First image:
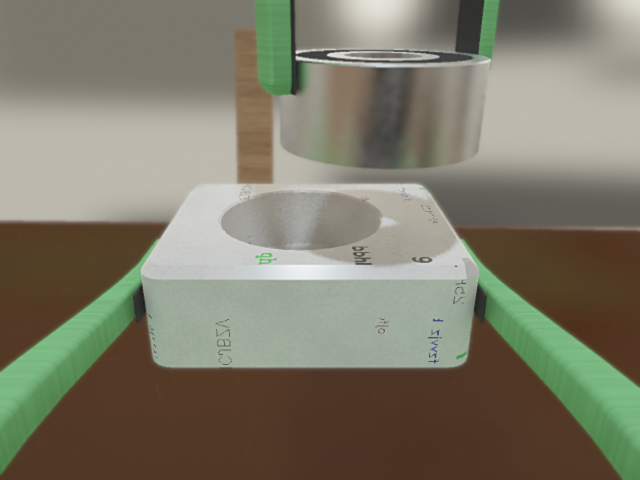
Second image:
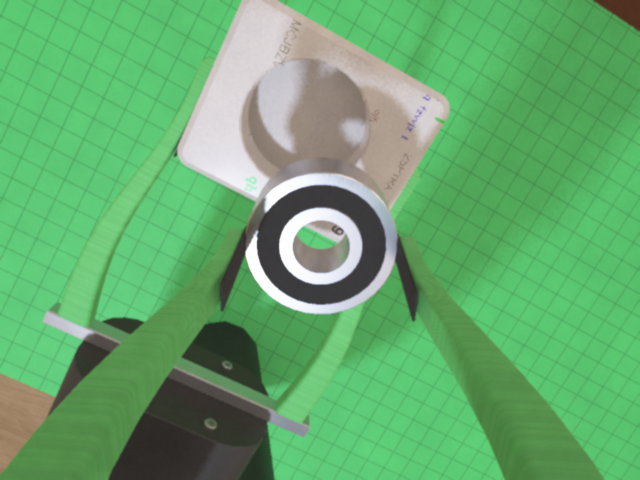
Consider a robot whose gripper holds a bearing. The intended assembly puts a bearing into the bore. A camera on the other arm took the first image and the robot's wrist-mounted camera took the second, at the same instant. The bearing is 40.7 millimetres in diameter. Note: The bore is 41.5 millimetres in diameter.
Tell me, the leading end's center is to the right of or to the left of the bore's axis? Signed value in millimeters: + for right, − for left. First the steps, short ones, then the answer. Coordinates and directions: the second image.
Leading end at (321, 224), bore at (305, 127)
Gap along the axis ≈ 23.9 mm
Pushed straight in, it lands at (321, 200)
Its miss has a component of 17.0 px right
Scale that way ≈ 3.03 px/mm
Offset = 17.0 / 3.03 = 5.6 mm
=> +5.6
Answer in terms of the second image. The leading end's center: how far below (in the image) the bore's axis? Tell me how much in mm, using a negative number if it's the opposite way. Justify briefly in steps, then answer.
Leading end at (321, 224), bore at (305, 127)
Gap along the axis ≈ 23.9 mm
Pushed straight in, it lands at (321, 200)
Its miss has a component of 73.1 px toward the bottom of the picture
Scale that way ≈ 2.97 px/mm
Offset = 73.1 / 2.97 = 24.6 mm
=> +24.6
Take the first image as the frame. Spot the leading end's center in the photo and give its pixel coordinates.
(377, 142)
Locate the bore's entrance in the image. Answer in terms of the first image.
(300, 215)
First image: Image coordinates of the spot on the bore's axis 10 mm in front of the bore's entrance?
(300, 178)
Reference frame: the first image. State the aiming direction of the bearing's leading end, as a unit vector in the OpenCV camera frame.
[-0.01, 0.92, 0.39]
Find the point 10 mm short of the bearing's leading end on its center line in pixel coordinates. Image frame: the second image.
(321, 237)
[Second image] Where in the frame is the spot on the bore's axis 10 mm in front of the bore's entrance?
(303, 132)
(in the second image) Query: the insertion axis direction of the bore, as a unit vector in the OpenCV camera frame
[0.03, -0.36, 0.93]
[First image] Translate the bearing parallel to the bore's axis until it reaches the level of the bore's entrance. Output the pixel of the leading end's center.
(372, 246)
